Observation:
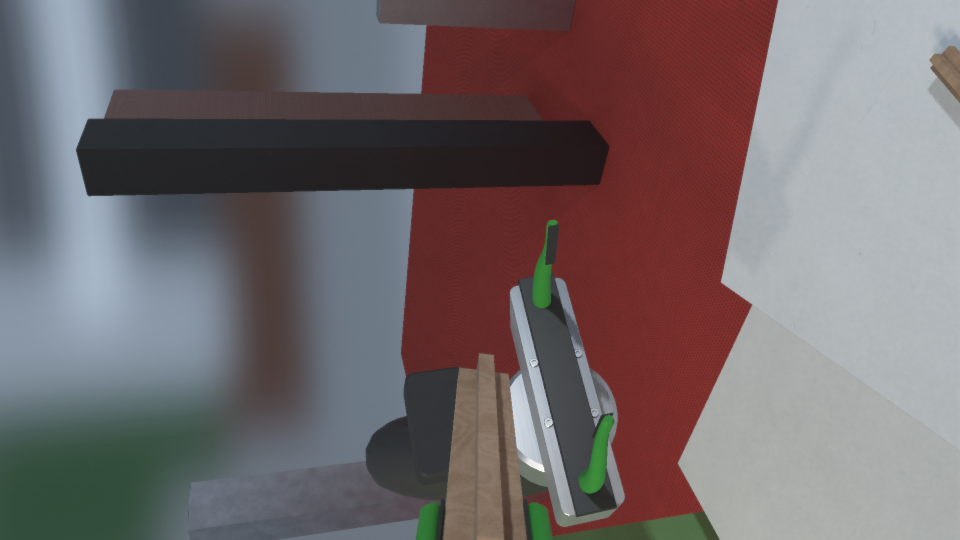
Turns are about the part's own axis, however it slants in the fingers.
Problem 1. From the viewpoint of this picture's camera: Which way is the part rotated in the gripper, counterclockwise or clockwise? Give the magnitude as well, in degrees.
clockwise, 8°
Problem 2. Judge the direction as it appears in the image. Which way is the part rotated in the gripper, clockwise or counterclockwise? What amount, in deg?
clockwise, 8°
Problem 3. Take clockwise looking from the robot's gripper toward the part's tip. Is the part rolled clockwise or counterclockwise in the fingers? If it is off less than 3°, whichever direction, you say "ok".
clockwise
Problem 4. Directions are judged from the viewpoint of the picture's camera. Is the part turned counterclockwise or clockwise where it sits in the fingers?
clockwise
